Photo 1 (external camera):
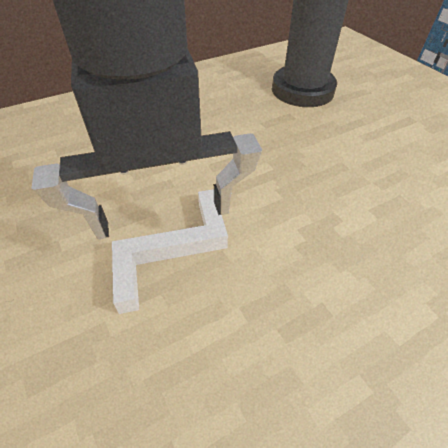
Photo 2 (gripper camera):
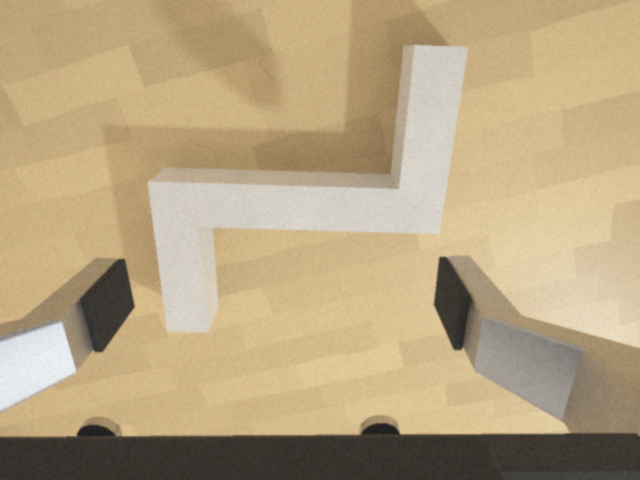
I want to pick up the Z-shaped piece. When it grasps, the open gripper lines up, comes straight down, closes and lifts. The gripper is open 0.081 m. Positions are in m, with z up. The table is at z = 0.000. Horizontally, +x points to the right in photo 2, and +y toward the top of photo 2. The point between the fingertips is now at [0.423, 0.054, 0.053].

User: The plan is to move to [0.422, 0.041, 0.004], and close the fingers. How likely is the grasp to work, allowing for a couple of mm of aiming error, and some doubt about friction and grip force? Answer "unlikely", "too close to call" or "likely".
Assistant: unlikely
